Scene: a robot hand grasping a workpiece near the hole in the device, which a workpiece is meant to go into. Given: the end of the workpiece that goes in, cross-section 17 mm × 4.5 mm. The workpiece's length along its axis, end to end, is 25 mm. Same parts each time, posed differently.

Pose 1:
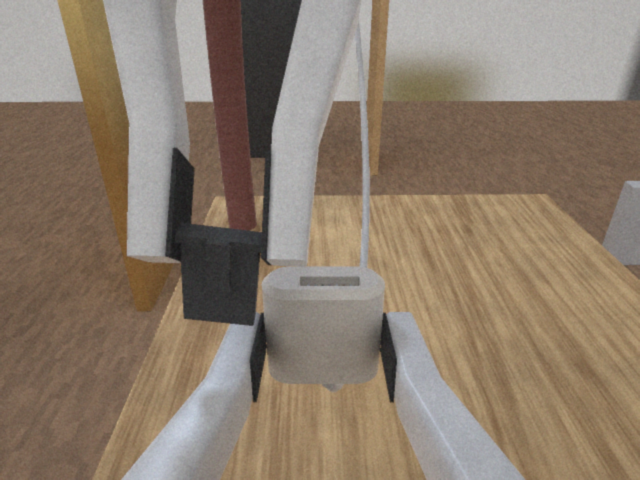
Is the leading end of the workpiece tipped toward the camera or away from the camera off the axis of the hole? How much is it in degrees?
Away, 7°
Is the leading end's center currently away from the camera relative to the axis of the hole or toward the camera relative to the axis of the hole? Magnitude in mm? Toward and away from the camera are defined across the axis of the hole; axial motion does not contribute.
Toward, 15 mm
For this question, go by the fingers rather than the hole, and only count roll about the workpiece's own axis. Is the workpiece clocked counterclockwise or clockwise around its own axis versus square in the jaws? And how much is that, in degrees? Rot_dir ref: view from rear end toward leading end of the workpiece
0°
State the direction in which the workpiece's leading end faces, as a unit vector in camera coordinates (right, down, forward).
[-0.14, 0.81, 0.57]

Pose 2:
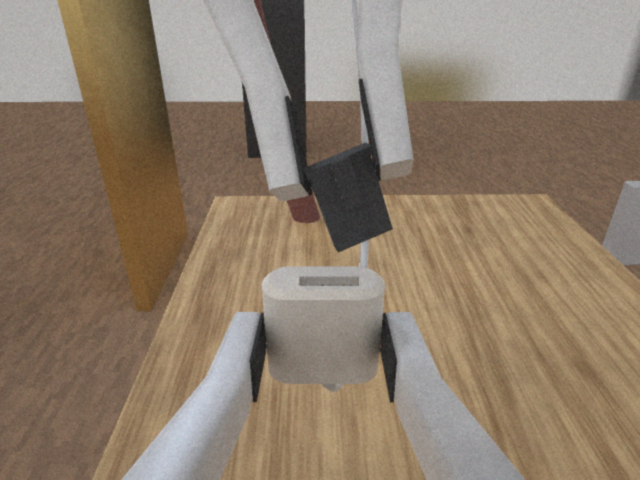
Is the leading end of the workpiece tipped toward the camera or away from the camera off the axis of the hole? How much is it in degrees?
0°
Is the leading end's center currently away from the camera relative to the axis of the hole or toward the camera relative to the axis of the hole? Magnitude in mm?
Away, 7 mm
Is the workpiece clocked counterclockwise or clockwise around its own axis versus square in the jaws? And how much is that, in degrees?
Counterclockwise, 14°
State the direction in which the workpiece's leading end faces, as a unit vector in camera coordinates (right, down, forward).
[0.32, 0.84, 0.44]

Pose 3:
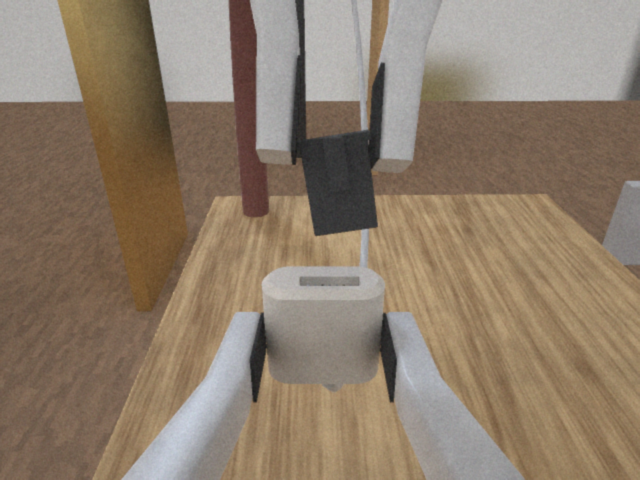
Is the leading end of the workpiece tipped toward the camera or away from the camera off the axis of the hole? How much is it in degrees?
Toward, 10°
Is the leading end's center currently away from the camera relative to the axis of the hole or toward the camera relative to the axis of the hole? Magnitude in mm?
Away, 1 mm
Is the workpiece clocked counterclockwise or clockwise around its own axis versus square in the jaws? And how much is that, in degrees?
Clockwise, 2°
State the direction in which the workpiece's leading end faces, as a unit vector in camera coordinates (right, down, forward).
[0.15, 0.93, 0.32]

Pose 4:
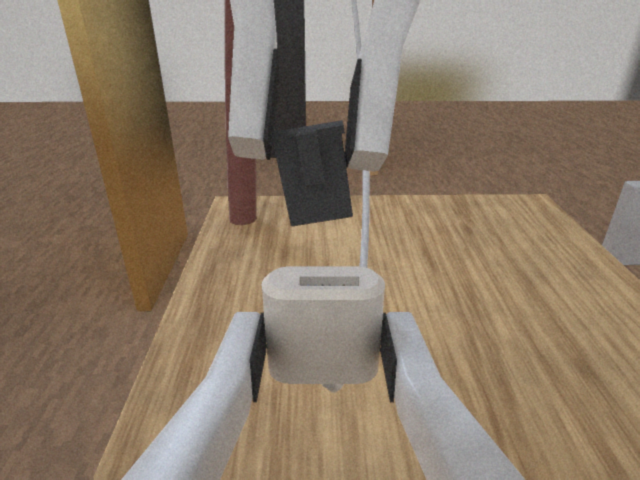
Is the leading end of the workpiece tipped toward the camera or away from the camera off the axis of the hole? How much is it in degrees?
0°
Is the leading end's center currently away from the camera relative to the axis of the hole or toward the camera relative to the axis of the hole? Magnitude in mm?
Away, 4 mm
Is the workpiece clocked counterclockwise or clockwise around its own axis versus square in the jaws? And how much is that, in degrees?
Counterclockwise, 2°
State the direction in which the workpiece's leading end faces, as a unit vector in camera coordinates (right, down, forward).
[0.16, 0.86, 0.49]

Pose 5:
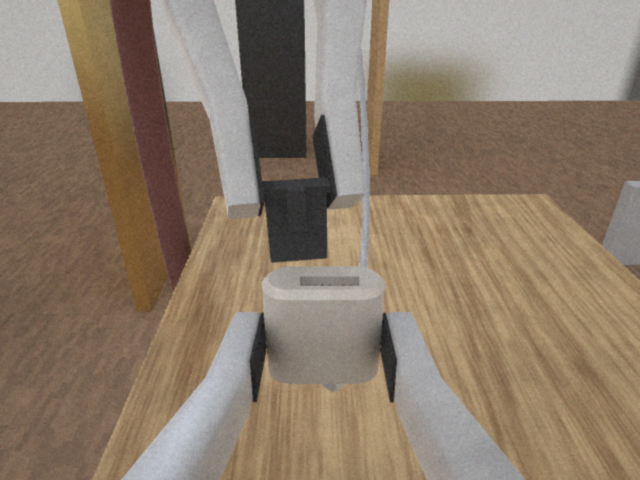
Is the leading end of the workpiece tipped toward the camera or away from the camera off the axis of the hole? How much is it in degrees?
Away, 7°
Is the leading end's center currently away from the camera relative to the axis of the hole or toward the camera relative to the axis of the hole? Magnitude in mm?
Away, 11 mm
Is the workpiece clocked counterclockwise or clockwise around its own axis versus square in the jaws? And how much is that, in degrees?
Clockwise, 7°
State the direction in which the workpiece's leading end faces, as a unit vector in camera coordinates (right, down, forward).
[0.01, 0.81, 0.59]

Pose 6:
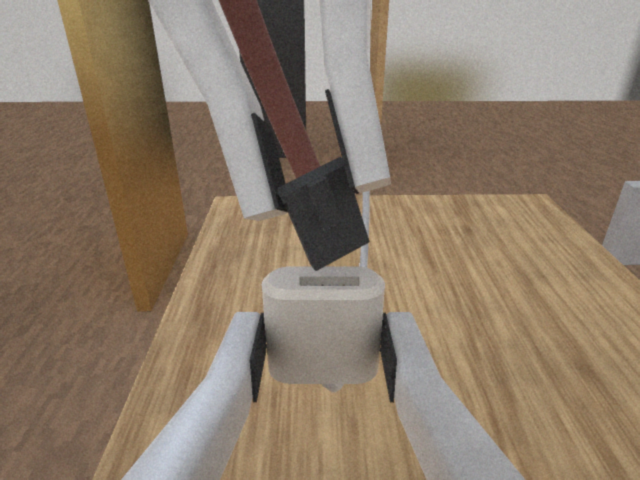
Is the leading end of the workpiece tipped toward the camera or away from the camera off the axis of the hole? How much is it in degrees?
Away, 9°
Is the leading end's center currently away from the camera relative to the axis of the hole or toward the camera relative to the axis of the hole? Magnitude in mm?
0 mm
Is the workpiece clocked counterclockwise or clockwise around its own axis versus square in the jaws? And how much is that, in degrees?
Counterclockwise, 23°
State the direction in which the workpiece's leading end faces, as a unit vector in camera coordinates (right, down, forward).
[0.30, 0.75, 0.59]

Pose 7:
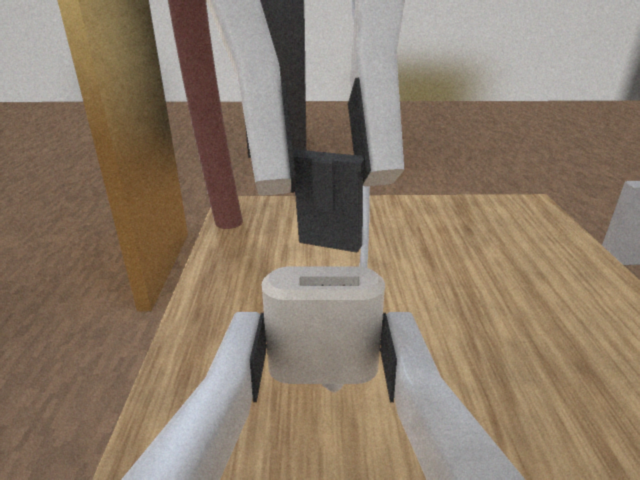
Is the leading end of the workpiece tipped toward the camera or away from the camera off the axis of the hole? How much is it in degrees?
Away, 2°
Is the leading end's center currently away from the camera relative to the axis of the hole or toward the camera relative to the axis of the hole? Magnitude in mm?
0 mm
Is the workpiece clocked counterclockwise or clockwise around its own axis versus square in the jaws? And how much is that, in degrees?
Clockwise, 29°
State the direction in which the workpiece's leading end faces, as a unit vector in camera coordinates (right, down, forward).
[0.04, 0.85, 0.52]

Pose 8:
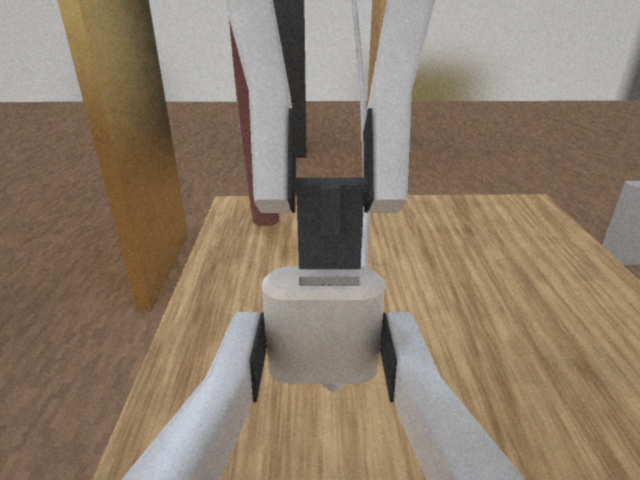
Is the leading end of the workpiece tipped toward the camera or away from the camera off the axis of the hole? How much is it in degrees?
0°
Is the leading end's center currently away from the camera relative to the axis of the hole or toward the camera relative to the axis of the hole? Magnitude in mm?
0 mm
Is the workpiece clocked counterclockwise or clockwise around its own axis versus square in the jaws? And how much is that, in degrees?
0°
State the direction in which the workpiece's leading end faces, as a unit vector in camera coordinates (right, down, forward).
[0.00, 0.87, 0.49]
